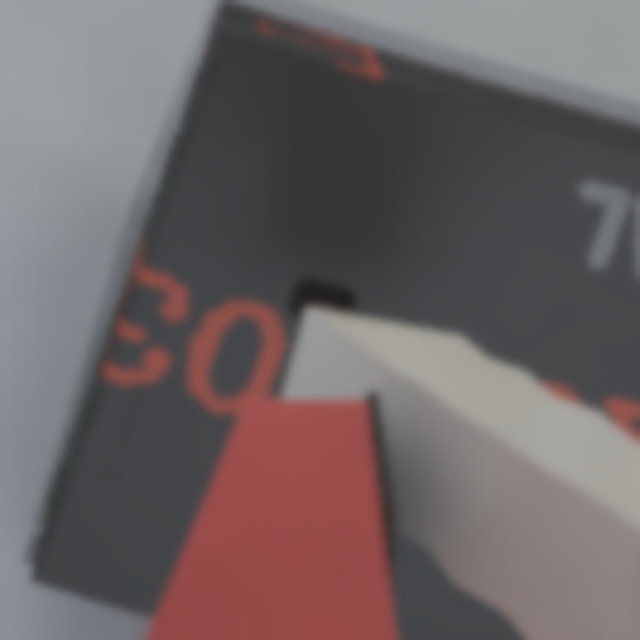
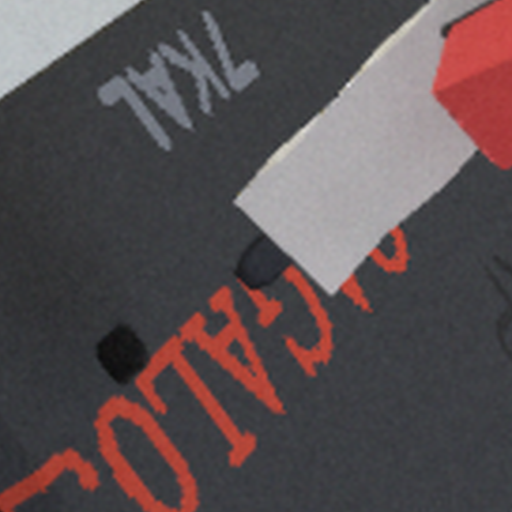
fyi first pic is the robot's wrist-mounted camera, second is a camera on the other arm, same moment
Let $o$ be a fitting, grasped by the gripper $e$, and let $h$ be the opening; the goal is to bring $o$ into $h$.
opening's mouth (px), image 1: (322, 304)
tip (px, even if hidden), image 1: (344, 361)
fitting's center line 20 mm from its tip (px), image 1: (448, 435)
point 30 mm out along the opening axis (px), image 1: (348, 454)
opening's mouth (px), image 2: (123, 353)
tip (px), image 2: (247, 276)
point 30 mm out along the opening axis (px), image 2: (446, 148)
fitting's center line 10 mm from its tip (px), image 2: (347, 176)
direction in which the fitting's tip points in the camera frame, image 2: [-0.67, 0.67, 0.31]
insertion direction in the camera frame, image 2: [-0.72, 0.48, 0.50]
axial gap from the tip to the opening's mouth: 11.4 mm
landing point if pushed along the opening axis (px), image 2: (132, 349)
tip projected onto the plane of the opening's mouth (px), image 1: (335, 310)
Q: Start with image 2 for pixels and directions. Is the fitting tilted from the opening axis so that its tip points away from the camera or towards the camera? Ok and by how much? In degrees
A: 11° towards
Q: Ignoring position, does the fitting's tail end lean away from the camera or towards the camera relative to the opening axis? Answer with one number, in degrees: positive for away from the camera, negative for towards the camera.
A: 11
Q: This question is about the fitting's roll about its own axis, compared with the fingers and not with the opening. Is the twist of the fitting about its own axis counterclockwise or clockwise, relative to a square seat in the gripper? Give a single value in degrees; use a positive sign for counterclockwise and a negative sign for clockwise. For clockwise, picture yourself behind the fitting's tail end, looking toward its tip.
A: -15
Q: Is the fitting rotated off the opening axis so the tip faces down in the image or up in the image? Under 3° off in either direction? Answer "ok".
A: down
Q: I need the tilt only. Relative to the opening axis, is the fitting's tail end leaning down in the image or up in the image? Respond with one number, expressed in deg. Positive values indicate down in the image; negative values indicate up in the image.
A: -11
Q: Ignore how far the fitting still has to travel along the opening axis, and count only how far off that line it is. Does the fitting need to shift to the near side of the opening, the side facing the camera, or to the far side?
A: near
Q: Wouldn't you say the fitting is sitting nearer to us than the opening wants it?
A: No
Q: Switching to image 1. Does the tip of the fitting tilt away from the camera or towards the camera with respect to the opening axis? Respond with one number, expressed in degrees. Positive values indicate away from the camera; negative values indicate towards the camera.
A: 3
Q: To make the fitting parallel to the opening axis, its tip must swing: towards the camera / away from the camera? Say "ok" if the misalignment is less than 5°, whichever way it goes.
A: ok
